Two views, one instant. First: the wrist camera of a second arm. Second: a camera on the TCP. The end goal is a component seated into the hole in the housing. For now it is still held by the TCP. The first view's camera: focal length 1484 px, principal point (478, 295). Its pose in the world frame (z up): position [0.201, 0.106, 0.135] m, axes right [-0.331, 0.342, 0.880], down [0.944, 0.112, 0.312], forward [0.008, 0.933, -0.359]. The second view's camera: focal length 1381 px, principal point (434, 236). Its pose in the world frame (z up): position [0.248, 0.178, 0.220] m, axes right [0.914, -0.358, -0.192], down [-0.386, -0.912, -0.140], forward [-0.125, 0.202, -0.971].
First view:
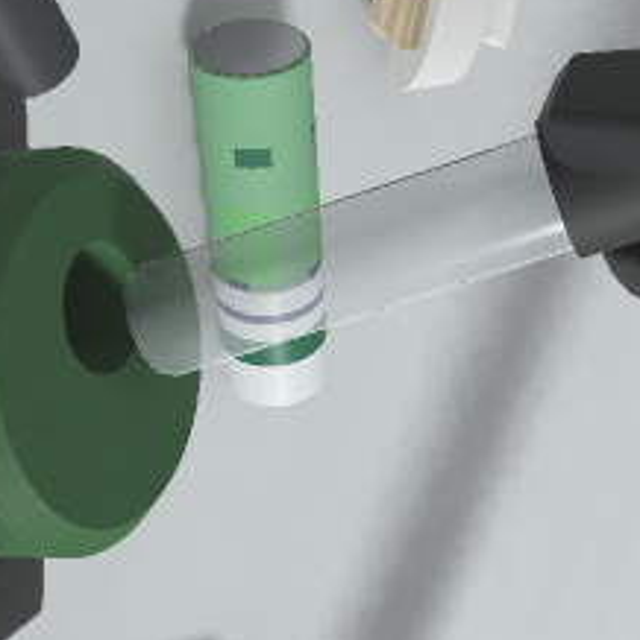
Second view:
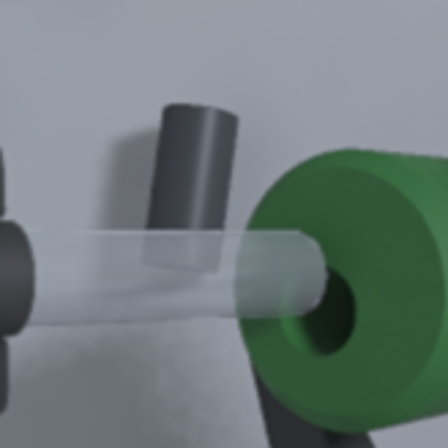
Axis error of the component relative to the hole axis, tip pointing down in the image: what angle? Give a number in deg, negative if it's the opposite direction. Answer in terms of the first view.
+16
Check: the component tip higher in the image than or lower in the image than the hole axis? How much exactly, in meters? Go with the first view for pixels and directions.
lower, 0.001 m
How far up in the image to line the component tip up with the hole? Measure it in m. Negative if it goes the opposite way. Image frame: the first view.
+0.001
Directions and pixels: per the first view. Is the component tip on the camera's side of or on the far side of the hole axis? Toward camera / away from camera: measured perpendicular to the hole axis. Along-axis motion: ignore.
far side
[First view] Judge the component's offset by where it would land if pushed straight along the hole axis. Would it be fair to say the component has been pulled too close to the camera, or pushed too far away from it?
pushed
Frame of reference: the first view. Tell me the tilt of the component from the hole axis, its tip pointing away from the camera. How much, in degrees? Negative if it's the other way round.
-10
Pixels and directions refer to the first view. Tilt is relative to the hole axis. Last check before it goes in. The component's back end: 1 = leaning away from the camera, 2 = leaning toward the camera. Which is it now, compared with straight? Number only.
1
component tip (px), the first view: (149, 323)
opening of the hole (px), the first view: (103, 308)
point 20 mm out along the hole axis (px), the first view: (330, 299)
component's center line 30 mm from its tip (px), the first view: (493, 211)
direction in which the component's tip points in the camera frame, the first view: [-0.94, 0.30, 0.16]
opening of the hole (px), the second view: (317, 311)
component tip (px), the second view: (303, 273)
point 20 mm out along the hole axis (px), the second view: (207, 320)
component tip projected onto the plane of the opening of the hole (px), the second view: (310, 273)
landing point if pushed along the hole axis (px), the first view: (133, 324)
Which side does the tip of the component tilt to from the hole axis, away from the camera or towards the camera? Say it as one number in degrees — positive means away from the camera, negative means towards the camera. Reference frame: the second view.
-18
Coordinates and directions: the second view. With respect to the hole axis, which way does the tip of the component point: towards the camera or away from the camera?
towards
